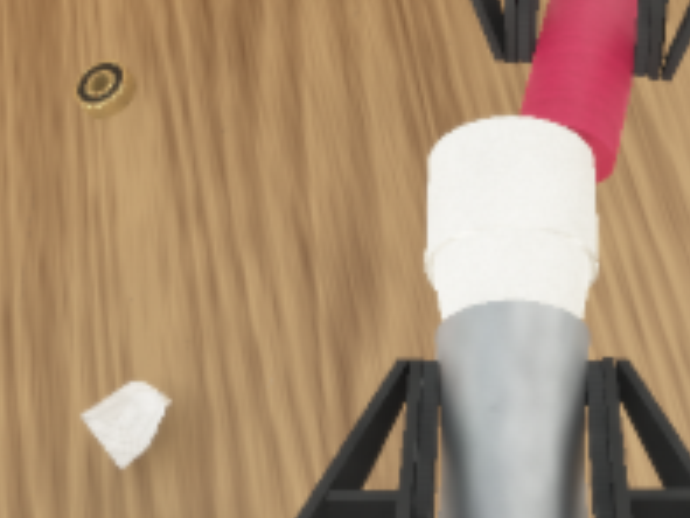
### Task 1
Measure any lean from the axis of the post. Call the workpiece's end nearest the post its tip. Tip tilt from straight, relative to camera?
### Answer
2° away from the camera.
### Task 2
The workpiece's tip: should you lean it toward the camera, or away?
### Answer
toward
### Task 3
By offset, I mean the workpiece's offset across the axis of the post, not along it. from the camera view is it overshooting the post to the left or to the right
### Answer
to the left
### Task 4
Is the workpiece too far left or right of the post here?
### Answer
left
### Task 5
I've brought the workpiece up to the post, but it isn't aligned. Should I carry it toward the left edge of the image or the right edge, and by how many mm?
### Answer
The right edge, 6.5 mm
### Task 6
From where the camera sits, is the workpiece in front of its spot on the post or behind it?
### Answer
behind
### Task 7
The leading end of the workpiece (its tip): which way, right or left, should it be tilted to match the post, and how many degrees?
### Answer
Right, 12°
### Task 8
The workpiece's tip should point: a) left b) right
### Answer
b
